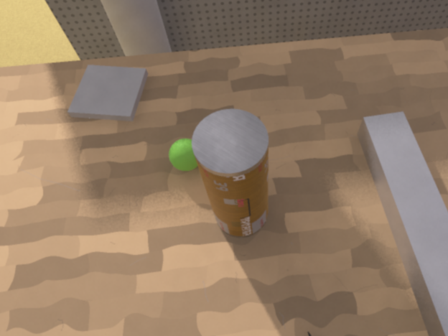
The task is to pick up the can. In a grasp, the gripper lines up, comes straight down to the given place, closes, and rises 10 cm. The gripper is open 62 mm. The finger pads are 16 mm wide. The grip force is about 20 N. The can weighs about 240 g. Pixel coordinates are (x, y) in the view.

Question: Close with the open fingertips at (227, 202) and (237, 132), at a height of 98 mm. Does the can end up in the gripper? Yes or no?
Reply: Yes
